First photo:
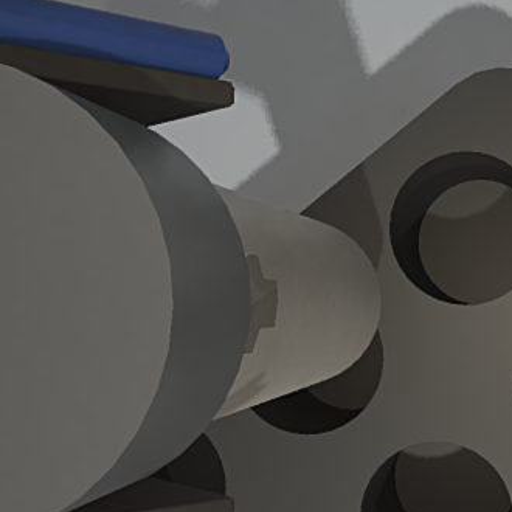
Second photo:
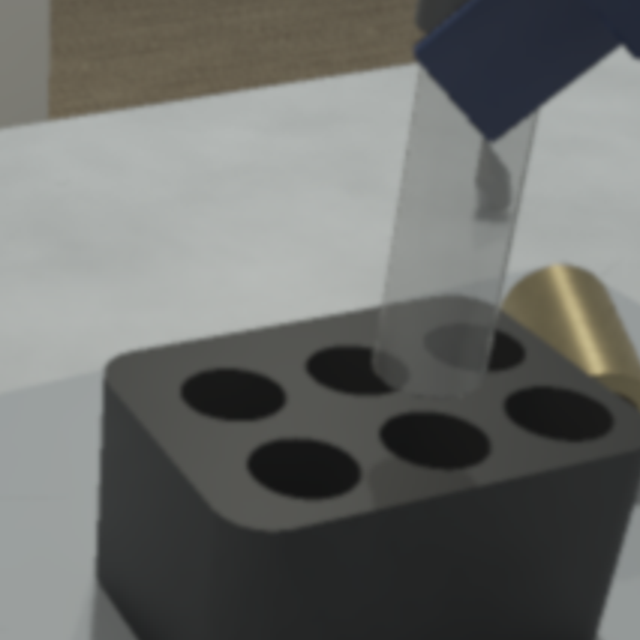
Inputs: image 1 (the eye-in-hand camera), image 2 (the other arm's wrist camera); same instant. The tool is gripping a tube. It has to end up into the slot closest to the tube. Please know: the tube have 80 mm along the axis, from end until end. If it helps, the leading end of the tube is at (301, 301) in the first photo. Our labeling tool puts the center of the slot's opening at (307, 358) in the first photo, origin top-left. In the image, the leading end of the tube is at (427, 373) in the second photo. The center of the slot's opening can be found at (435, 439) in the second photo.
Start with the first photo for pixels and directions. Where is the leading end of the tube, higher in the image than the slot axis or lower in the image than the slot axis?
Higher

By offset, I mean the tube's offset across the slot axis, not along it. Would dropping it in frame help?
Yes

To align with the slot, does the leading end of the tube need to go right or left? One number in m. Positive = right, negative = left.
-0.0036

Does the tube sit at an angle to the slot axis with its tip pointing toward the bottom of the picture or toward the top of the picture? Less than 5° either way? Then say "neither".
neither
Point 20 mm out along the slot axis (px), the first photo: (271, 366)
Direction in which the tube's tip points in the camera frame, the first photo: [0.04, 0.00, 1.00]
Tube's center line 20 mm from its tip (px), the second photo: (444, 278)
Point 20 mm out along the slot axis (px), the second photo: (451, 352)
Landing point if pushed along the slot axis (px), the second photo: (412, 457)
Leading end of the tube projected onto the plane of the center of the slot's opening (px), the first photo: (331, 301)

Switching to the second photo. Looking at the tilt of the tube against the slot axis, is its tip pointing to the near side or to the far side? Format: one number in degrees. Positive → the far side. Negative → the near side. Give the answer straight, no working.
0

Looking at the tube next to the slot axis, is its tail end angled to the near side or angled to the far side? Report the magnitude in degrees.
0°
